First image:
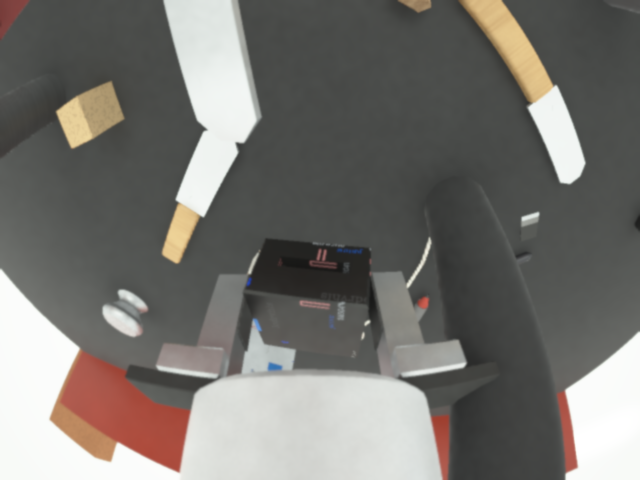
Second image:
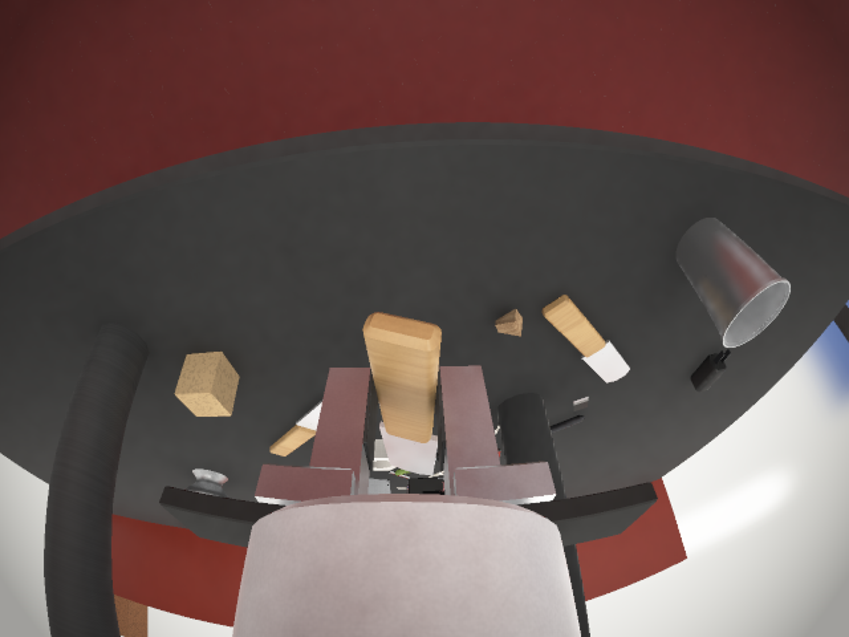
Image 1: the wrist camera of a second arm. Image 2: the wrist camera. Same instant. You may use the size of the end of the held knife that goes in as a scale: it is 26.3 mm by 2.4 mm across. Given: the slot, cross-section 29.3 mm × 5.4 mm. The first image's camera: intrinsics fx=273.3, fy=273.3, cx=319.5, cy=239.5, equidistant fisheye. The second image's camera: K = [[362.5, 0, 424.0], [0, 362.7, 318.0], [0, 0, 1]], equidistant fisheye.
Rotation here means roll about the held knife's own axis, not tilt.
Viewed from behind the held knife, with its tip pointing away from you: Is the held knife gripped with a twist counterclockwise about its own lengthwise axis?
no

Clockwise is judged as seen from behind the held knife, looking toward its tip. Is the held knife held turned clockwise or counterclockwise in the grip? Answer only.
clockwise
